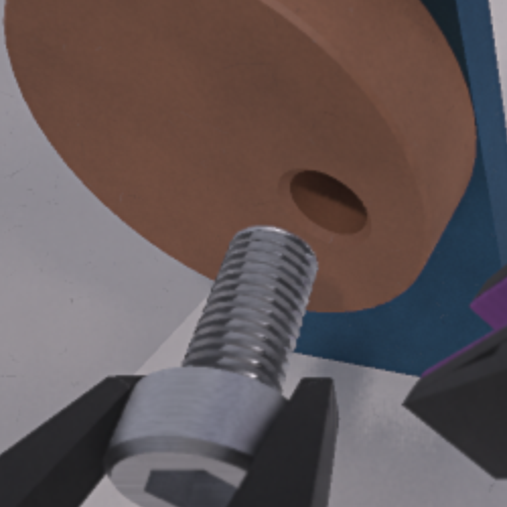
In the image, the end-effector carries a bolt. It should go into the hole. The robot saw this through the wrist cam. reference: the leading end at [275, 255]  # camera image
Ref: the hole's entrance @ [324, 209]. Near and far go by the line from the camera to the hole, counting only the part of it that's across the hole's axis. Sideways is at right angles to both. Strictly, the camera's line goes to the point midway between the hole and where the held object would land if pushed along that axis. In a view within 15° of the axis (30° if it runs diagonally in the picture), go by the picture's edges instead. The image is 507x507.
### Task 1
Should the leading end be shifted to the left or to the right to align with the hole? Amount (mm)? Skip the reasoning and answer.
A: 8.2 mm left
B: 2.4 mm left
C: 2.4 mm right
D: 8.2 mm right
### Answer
C

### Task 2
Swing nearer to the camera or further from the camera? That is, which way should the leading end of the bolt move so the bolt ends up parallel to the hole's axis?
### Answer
Nearer

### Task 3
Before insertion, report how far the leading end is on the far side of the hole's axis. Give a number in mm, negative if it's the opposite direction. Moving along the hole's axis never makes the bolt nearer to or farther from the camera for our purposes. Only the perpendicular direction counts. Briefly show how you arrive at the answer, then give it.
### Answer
Leading end at [275, 255], hole at [324, 209]
Gap along the axis ≈ 19.1 mm
Pushed straight in, it lands at [322, 189]
Its miss has a component of 15.2 px nearer to the camera
Scale that way ≈ 3.05 px/mm
Offset = 15.2 / 3.05 = 5.0 mm
=> -5.0
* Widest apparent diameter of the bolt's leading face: 85 px
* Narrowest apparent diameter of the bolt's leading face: 53 px
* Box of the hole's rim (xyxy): [285, 175, 363, 240]
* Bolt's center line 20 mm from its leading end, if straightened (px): [216, 336]
